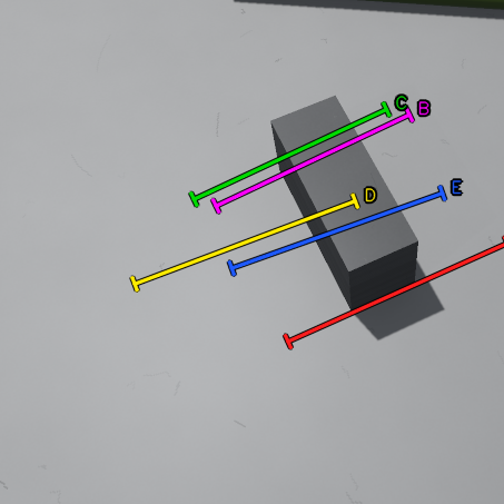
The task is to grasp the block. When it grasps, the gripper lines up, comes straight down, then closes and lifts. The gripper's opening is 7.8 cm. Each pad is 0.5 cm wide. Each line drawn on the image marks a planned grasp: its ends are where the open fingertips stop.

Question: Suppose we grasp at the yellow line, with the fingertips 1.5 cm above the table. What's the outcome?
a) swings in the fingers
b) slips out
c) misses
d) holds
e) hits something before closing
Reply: e
